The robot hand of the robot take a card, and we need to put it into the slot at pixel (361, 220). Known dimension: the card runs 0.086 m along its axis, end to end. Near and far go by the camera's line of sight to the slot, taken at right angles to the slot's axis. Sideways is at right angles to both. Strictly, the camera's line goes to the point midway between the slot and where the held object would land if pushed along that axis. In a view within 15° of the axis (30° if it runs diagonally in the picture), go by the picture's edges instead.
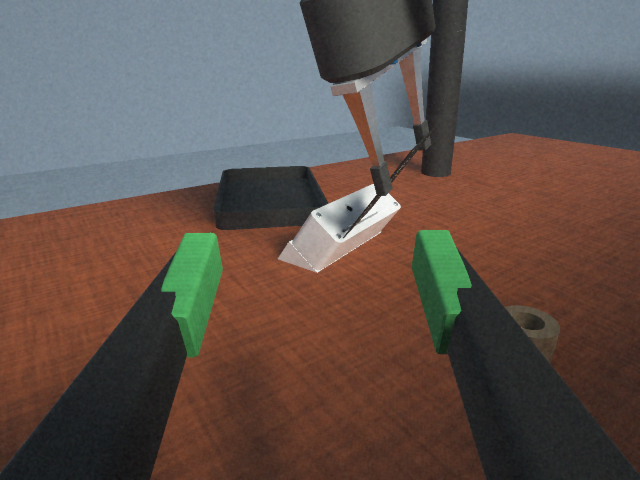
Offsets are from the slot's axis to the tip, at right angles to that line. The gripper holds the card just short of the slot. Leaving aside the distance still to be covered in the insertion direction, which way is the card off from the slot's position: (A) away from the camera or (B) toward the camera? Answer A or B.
B
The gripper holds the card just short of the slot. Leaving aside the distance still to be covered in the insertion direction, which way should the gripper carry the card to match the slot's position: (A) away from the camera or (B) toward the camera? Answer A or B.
A
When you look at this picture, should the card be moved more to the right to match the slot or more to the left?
right
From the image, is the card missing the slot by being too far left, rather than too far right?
Yes
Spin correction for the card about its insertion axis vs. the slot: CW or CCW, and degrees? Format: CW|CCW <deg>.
CW 11
